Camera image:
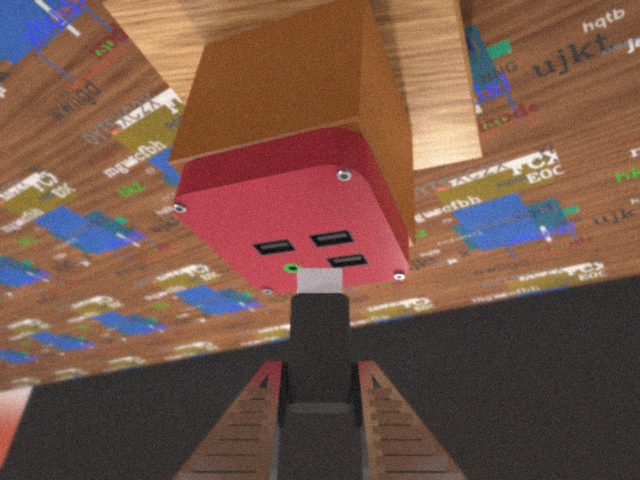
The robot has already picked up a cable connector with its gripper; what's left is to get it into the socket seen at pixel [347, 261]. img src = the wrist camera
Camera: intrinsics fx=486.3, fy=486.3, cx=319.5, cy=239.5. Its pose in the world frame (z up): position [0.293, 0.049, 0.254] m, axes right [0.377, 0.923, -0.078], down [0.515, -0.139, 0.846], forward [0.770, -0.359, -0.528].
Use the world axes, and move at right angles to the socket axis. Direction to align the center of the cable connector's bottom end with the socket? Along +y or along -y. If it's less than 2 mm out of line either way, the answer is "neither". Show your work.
Move right ≈ 9.6 mm, along [0.38, 0.92, 0.00]
Move farther from the camera ≈ 27.1 mm, along [0.92, -0.38, 0.00]
y: 9.6 × 0.92 + 27.1 × -0.38 = -1.5 mm
Answer: neither
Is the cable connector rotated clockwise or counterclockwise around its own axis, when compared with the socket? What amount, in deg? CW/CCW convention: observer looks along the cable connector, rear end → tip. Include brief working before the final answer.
Across its tip, its midline runs from (298, 273) to (341, 273)
Matched to the socket, that would run from (300, 277) to (340, 269)
So it's rolled about 22° clockwise
Answer: 22 degrees clockwise
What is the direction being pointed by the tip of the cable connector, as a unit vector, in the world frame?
[0.00, -0.08, -1.00]
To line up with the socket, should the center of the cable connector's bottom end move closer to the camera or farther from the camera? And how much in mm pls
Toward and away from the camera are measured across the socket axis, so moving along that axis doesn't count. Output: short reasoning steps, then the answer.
Tip at (319, 273), socket at (347, 261)
Gap along the axis ≈ 20.8 mm
Pushed straight in, it lands at (324, 221)
Its miss has a component of 37.7 px closer to the camera
Scale that way ≈ 1.39 px/mm
Offset = 37.7 / 1.39 = 27.1 mm
Answer: 27.1 mm farther
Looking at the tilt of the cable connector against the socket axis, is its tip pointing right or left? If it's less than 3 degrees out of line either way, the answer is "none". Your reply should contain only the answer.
left
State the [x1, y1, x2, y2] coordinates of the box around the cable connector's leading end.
[297, 267, 342, 279]
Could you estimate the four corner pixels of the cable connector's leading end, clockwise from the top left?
(297, 267), (342, 267), (341, 279), (298, 279)
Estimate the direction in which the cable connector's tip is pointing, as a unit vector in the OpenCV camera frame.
[0.00, -0.83, 0.56]
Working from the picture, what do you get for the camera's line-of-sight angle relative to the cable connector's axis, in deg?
60
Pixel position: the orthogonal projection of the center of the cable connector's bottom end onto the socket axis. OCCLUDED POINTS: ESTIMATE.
(344, 308)
